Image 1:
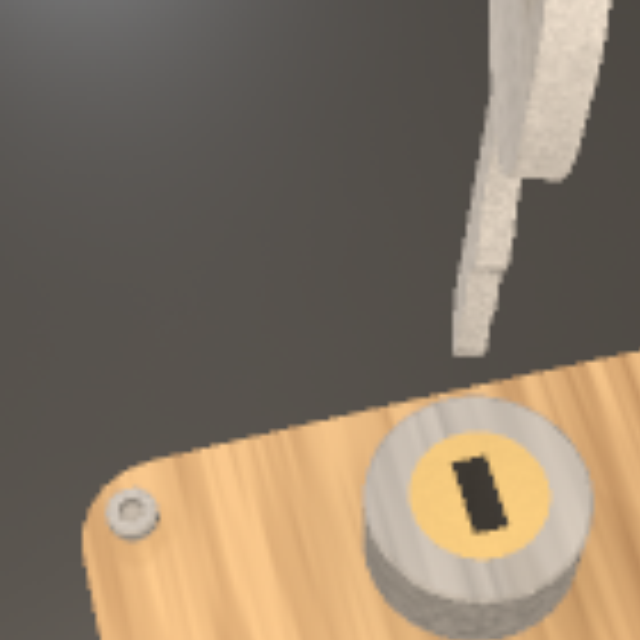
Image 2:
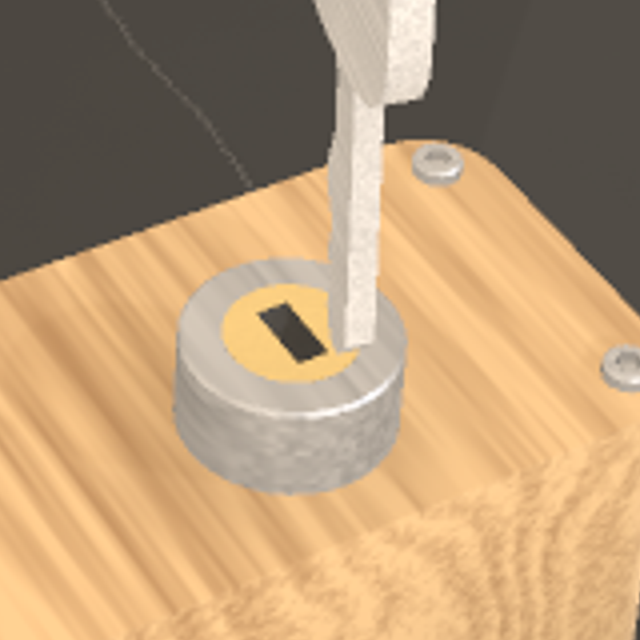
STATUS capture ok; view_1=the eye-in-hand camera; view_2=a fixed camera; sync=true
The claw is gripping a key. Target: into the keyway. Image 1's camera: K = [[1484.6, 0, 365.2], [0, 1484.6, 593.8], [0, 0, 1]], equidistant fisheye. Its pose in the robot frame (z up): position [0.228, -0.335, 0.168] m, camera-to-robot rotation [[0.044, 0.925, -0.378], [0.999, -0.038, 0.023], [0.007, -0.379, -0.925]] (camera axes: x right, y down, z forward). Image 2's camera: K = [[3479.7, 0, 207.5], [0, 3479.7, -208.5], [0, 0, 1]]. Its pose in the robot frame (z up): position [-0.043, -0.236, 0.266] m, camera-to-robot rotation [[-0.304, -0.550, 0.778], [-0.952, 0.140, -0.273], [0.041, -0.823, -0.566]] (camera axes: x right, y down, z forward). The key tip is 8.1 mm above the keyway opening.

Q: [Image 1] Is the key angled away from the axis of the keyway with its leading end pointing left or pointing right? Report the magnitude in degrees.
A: left, 2 degrees
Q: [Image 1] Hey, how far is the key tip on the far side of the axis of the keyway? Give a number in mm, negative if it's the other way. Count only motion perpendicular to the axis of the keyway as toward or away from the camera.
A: +10.1
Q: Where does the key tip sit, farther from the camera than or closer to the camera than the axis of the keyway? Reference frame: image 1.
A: farther
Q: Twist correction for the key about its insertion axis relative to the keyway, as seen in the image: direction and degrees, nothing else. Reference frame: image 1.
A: counterclockwise 15°
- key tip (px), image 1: (466, 346)
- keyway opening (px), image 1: (479, 494)
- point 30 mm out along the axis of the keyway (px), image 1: (511, 309)
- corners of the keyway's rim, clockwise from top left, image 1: (450, 462), (485, 454), (509, 526), (474, 534)
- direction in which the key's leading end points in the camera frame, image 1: [-0.05, 0.39, 0.92]
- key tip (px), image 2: (347, 343)
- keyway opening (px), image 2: (292, 332)
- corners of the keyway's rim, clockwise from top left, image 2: (255, 313), (286, 302), (329, 352), (298, 364)
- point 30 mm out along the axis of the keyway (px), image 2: (311, 72)
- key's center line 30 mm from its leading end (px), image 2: (357, 77)
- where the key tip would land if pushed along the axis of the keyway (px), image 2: (341, 411)
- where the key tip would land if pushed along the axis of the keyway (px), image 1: (460, 392)
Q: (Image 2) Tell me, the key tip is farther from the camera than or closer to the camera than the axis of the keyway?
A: closer
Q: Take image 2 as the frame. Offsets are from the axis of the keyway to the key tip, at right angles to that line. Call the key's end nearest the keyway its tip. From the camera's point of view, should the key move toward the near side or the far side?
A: Toward the far side.
